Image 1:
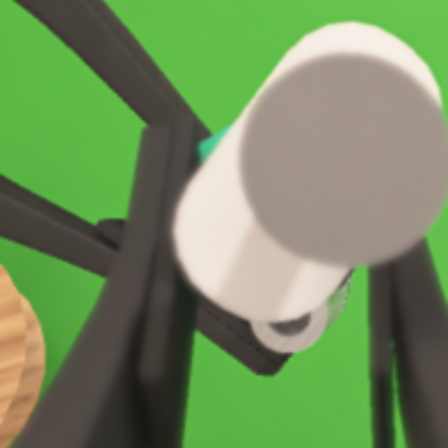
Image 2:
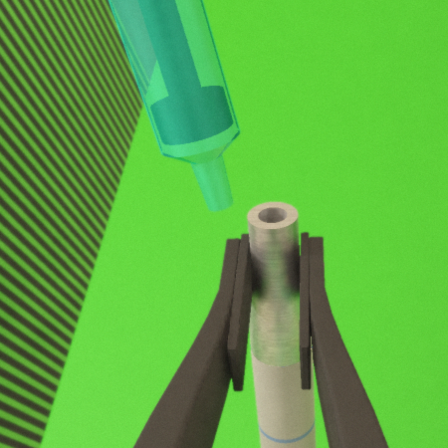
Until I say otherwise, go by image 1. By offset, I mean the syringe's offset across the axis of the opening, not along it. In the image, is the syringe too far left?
Yes
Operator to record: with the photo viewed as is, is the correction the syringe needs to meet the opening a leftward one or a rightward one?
Rightward
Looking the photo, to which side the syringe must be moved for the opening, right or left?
Right
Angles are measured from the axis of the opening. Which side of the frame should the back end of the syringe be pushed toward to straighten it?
Left
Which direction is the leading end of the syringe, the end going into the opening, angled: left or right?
left
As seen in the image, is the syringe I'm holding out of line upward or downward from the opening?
upward
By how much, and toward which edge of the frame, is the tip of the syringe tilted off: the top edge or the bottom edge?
4° toward the bottom edge
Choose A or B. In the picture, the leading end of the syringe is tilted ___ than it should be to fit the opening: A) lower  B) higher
A
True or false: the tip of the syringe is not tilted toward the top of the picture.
True
